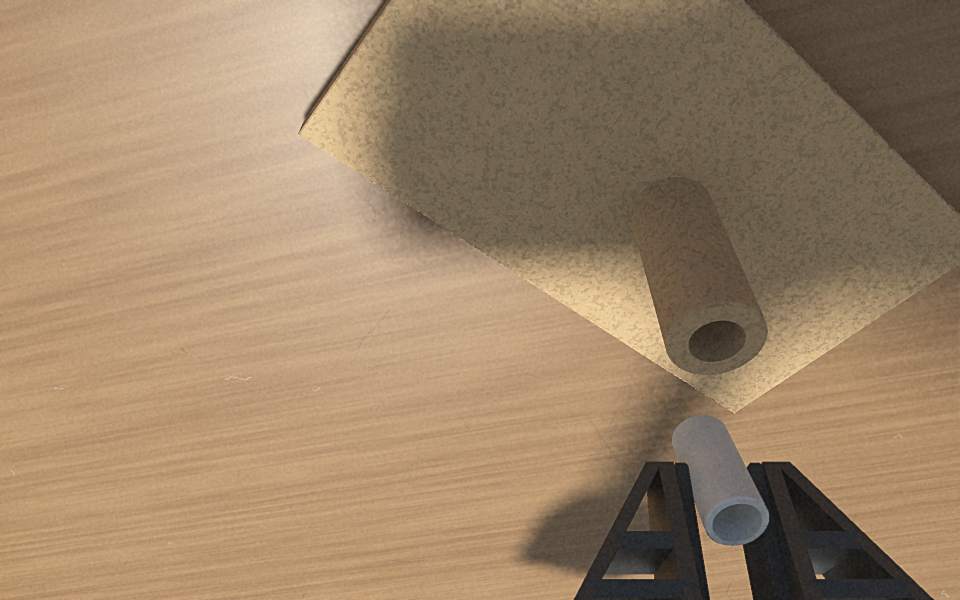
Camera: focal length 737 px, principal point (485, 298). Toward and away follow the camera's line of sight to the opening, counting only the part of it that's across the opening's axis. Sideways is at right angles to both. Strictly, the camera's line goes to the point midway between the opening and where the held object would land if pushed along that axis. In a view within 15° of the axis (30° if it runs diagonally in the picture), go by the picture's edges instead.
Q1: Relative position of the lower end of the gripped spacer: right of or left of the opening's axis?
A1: Left
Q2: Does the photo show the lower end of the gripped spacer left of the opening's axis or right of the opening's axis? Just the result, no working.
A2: Left
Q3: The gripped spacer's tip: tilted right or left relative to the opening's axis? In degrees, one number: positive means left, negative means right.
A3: 6
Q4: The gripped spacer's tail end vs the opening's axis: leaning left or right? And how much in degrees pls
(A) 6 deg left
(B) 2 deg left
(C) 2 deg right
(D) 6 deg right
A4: D
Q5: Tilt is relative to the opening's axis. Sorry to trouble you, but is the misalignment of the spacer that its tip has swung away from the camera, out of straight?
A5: Yes
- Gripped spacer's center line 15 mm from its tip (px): (733, 515)
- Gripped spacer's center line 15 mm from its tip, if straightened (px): (727, 535)
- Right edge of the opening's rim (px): (745, 333)
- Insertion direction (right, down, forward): [0.00, -0.64, 0.77]
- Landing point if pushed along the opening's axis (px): (683, 380)
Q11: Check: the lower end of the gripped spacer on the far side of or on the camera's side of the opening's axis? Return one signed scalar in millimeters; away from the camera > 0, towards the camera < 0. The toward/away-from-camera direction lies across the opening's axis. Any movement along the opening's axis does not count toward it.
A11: 5.9
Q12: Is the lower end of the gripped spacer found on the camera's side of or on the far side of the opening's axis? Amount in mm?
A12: Far side, 5.9 mm
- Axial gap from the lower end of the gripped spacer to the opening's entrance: 10.8 mm
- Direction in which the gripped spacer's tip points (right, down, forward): [-0.01, -0.44, 0.90]
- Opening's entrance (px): (717, 341)
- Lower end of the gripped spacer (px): (699, 437)
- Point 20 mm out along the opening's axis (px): (757, 455)
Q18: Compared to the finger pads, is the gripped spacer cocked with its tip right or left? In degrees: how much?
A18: 0 deg
